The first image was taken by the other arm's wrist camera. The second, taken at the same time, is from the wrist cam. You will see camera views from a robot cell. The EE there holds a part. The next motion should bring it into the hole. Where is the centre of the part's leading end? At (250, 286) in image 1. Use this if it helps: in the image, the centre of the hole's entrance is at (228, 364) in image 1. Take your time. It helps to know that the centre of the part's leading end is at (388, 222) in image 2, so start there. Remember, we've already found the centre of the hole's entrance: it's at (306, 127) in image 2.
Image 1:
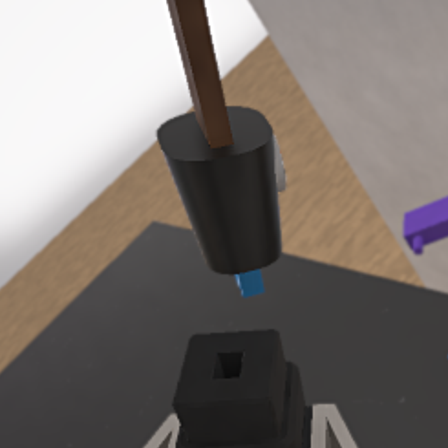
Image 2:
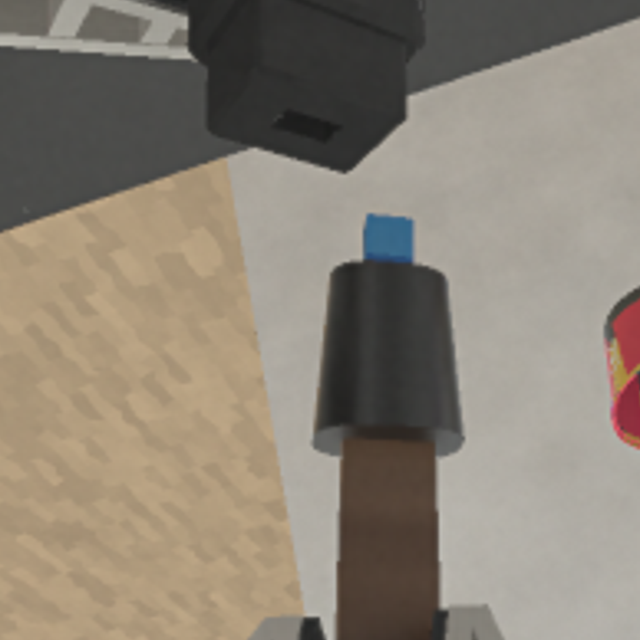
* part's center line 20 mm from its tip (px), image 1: (212, 123)
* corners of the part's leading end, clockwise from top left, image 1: (236, 280), (257, 275), (265, 292), (243, 298)
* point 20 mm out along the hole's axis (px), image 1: (181, 211)
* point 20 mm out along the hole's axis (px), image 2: (305, 370)
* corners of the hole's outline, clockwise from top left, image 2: (287, 110), (341, 127), (324, 144), (271, 128)
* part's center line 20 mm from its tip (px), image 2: (388, 453)
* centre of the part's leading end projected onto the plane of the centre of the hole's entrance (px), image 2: (387, 170)
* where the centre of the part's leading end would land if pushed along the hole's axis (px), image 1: (257, 316)
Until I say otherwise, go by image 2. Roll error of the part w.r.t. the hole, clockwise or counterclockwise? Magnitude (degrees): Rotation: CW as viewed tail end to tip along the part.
20 degrees counterclockwise
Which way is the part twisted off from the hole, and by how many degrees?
Counterclockwise, 20°
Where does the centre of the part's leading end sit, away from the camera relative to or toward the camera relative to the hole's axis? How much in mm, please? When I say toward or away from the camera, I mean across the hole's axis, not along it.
6.0 mm away
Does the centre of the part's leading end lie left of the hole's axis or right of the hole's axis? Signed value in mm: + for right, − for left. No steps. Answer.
6.4
